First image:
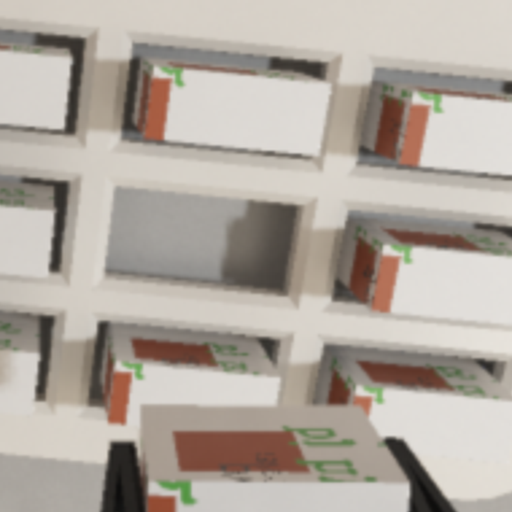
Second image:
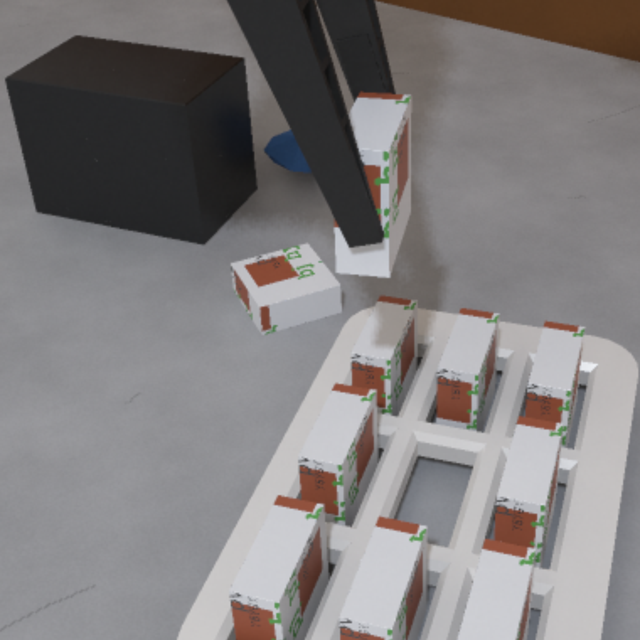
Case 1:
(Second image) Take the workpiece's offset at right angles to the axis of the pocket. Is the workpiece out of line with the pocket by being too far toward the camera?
No
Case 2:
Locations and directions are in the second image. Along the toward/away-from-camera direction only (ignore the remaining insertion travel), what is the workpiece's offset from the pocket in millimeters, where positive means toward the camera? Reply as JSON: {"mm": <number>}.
{"mm": -4.2}
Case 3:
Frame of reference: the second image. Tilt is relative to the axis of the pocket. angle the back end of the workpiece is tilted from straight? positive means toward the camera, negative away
-2°
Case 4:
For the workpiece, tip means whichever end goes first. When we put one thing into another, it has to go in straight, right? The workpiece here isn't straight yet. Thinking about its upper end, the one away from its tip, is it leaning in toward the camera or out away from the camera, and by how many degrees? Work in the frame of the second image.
Out away from the camera, 2 degrees.
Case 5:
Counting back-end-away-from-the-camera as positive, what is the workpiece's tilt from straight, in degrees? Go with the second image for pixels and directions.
2 degrees
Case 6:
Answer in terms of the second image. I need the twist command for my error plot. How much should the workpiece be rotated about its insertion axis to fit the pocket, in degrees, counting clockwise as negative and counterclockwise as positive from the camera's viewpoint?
-6°
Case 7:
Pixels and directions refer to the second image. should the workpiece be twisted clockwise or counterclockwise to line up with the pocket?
clockwise
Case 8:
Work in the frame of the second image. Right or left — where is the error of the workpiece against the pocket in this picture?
Left
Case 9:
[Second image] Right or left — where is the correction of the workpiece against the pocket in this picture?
Right
